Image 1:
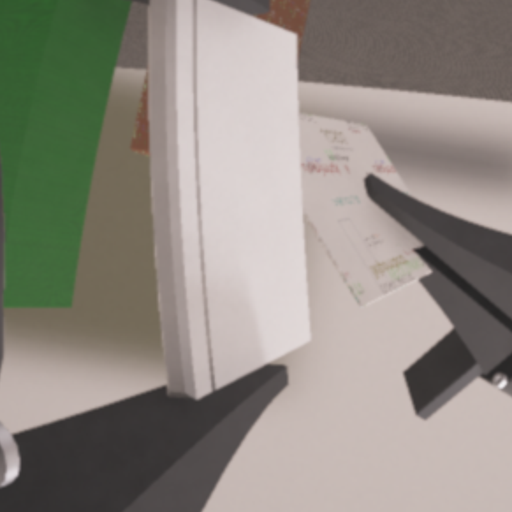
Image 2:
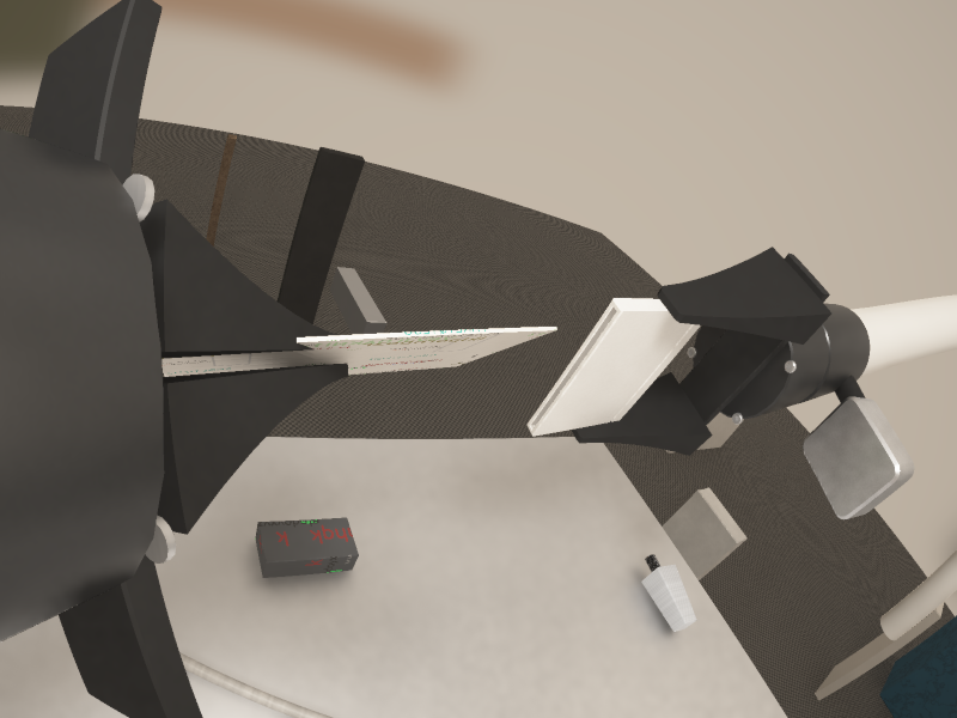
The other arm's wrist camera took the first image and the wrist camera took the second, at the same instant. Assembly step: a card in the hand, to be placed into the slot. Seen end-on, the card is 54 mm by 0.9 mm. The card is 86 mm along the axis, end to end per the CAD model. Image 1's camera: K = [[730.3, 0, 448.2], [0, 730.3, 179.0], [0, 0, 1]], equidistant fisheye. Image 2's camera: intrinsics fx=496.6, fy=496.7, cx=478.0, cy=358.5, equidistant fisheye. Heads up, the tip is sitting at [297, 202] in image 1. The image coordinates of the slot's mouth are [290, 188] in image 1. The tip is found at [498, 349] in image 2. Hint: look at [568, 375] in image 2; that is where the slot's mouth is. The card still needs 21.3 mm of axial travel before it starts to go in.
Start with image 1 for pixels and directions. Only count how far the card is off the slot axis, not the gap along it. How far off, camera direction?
8.8 mm too far from the camera.
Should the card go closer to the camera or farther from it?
Closer
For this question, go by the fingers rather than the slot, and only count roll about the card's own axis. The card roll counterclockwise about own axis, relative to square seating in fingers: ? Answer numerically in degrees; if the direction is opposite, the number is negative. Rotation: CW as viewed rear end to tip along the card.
9
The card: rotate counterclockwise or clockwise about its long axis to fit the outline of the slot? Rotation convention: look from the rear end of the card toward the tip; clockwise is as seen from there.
Counterclockwise
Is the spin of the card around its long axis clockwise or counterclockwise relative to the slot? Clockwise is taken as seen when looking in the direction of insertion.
Clockwise
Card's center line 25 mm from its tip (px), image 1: [339, 198]
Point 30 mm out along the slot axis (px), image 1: [347, 185]
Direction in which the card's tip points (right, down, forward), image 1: [-0.23, 0.01, -0.97]
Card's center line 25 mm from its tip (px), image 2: [413, 355]
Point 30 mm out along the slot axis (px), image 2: [478, 384]
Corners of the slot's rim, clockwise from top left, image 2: [611, 308], [614, 313], [532, 428], [530, 424]
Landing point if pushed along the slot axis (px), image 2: [560, 346]
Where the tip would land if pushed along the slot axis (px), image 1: [251, 206]
